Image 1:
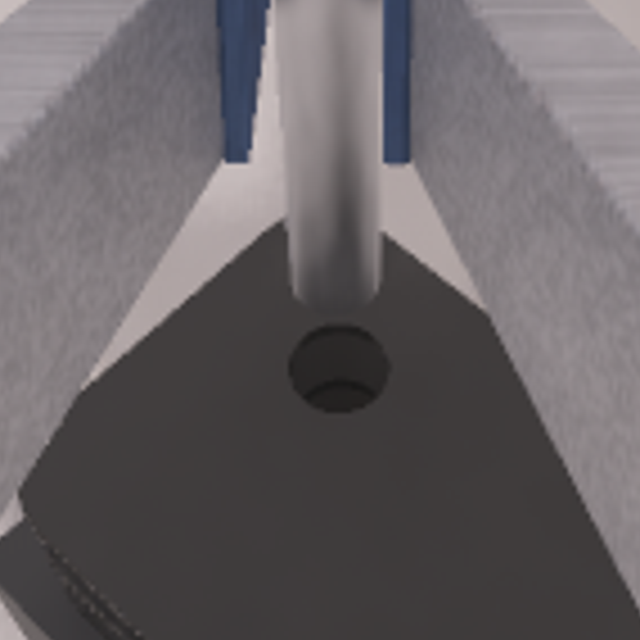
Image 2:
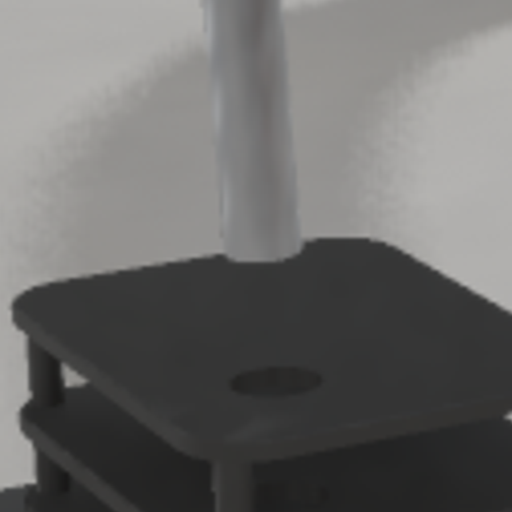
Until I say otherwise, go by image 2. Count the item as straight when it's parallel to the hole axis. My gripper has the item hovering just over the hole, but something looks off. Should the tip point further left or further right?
Further left.
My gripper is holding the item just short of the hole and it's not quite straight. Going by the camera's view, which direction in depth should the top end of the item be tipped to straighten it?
Away from the camera
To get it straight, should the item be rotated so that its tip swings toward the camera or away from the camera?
Toward the camera
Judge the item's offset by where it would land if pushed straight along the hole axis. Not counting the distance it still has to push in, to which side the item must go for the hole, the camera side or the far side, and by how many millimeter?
To the far side, 2.1 mm.
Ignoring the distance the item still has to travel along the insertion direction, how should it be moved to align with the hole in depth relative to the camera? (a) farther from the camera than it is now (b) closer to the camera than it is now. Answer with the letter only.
a
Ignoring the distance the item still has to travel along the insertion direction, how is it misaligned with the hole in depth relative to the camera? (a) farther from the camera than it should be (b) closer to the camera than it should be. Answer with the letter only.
b
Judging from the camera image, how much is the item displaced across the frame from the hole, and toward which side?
0.8 mm toward the left
